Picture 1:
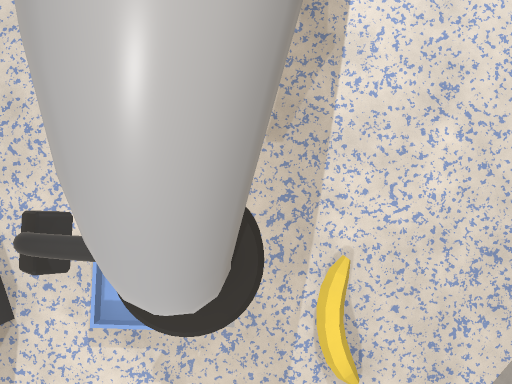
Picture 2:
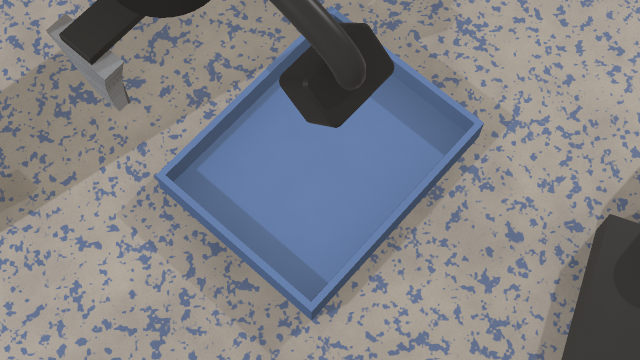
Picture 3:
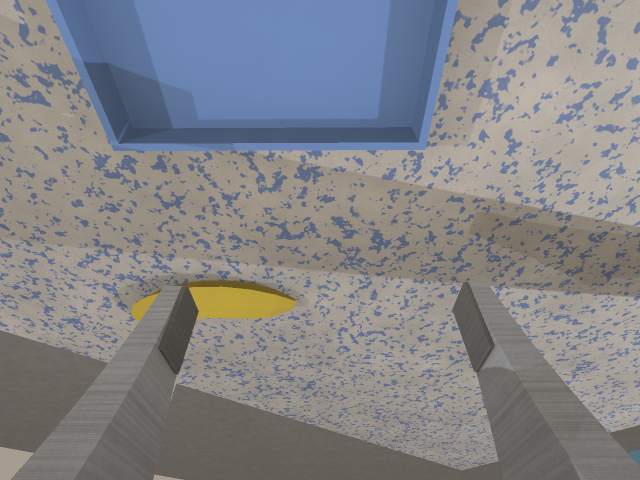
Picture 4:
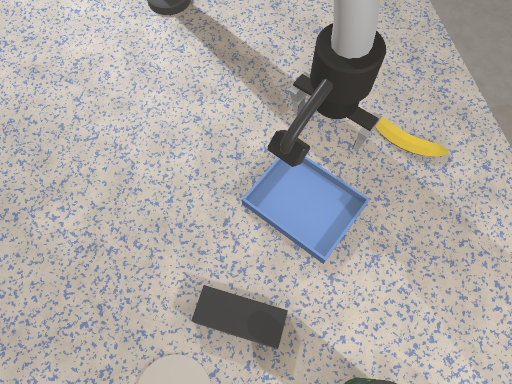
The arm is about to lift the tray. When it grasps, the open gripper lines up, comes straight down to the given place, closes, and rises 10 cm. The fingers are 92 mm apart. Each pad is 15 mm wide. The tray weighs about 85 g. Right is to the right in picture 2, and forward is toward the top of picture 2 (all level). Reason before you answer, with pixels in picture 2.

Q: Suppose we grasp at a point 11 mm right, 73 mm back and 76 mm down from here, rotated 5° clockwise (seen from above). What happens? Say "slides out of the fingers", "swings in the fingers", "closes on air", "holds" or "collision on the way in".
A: Open fingertips: [150, 268] and [271, 164]
Their height above the table: 25 mm
Way in: clear.
Between the pads: nothing. They close 4 mm short of it.
Answer: closes on air
